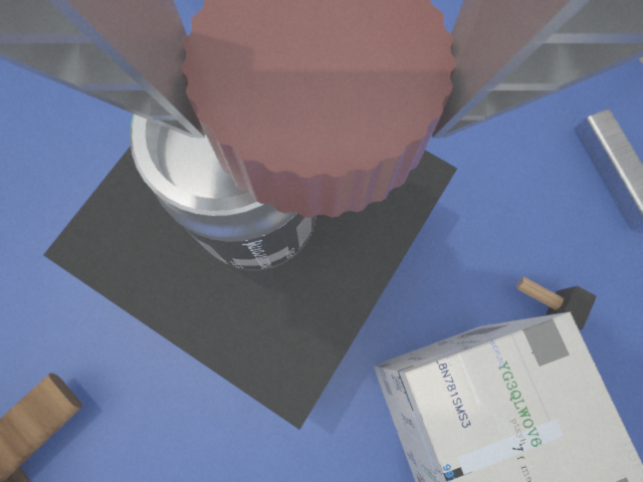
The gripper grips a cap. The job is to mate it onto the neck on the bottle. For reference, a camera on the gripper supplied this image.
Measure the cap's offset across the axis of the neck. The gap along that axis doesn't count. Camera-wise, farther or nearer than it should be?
Nearer
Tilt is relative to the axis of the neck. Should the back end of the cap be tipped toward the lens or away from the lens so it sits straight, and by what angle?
Toward the lens, 3°
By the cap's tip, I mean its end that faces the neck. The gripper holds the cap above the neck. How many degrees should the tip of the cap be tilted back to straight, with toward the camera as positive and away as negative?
-3°
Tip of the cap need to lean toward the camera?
No
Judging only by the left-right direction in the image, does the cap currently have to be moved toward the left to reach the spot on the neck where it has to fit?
Yes
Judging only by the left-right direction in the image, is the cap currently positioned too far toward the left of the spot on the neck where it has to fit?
No
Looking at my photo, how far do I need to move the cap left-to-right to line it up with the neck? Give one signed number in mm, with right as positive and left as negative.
-26.3 mm
